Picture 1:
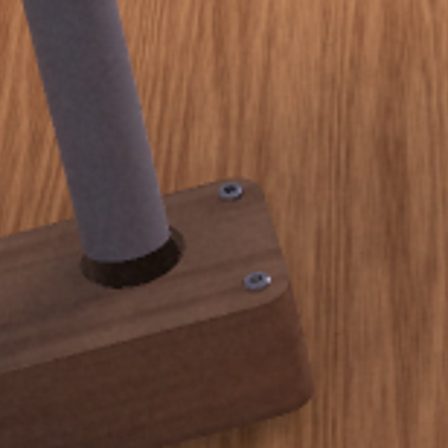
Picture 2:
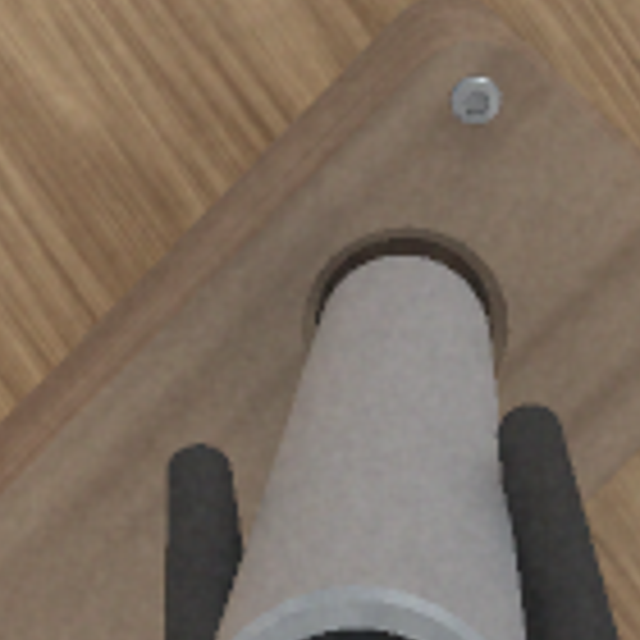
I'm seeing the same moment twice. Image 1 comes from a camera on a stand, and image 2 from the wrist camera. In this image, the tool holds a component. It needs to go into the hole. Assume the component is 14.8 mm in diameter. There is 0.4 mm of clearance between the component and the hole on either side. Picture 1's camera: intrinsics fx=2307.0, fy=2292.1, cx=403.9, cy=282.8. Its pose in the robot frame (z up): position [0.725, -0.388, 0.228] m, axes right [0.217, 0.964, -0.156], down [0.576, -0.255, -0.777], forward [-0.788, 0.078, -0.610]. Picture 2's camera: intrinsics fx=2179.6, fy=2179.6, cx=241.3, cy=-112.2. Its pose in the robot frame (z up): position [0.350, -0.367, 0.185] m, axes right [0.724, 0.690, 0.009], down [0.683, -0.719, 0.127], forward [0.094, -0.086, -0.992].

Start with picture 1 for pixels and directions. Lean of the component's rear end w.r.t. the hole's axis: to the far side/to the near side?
Far side
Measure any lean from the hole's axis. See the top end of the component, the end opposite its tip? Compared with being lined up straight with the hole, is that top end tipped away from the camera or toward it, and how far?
Away from the camera, 10.1 degrees.
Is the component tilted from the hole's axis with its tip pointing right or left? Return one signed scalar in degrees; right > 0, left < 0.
-2.7
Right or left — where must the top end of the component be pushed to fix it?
It must be pushed to the left.
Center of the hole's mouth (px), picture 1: (132, 254)
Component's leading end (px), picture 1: (126, 241)
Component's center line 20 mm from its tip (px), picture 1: (101, 134)
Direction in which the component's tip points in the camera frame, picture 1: [0.15, 0.88, 0.46]
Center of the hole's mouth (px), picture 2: (405, 327)
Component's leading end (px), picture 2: (403, 341)
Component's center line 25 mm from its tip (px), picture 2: (397, 401)
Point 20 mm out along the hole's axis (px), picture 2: (426, 411)
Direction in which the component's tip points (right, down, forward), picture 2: [0.09, 0.03, 1.00]
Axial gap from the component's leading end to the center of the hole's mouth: 2.9 mm
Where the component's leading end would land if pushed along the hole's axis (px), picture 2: (401, 329)
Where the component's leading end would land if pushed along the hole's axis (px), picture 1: (130, 254)
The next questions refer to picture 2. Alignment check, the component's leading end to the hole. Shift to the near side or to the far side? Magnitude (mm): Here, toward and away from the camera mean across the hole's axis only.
0.1 mm to the near side
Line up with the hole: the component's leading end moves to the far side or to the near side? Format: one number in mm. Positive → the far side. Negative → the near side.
-0.1
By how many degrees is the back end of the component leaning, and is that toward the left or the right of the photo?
3.5°, toward the left.
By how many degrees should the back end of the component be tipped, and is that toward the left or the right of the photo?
3.5°, toward the right.
